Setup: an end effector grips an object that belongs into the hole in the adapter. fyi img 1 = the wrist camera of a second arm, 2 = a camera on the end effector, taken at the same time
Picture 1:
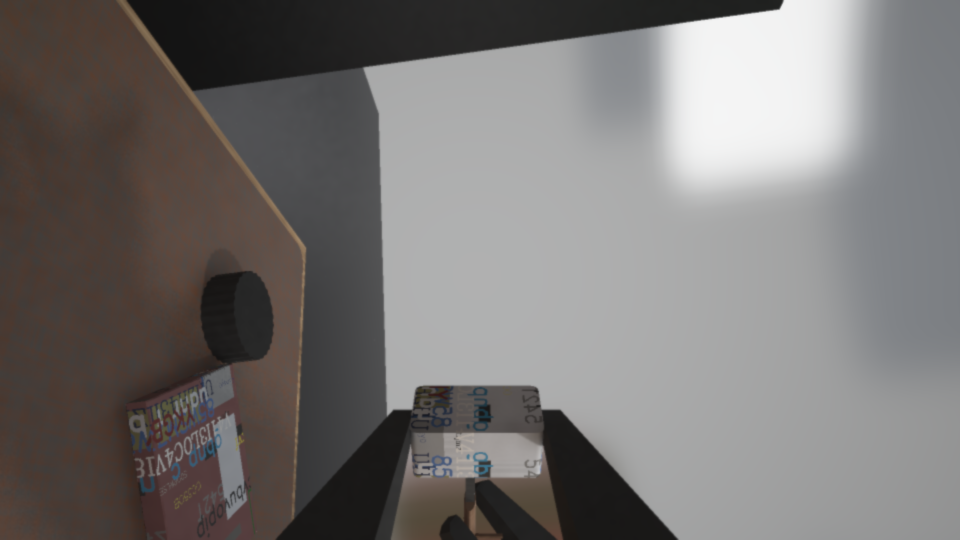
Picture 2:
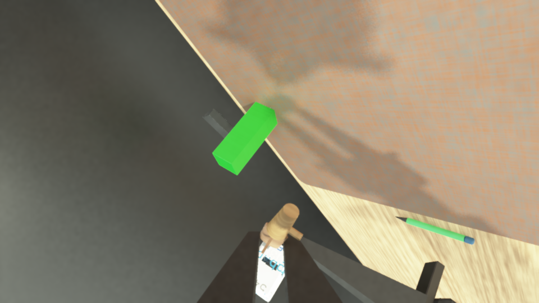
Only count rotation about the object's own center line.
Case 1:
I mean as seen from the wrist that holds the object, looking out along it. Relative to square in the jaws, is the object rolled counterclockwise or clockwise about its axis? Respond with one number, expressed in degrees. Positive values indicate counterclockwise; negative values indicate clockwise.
-31
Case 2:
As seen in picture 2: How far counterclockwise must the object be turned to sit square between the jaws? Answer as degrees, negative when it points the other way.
31
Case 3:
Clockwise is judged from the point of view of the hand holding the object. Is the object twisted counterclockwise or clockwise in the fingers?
clockwise
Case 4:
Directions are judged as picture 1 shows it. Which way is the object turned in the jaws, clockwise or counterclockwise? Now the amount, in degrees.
counterclockwise, 31 degrees
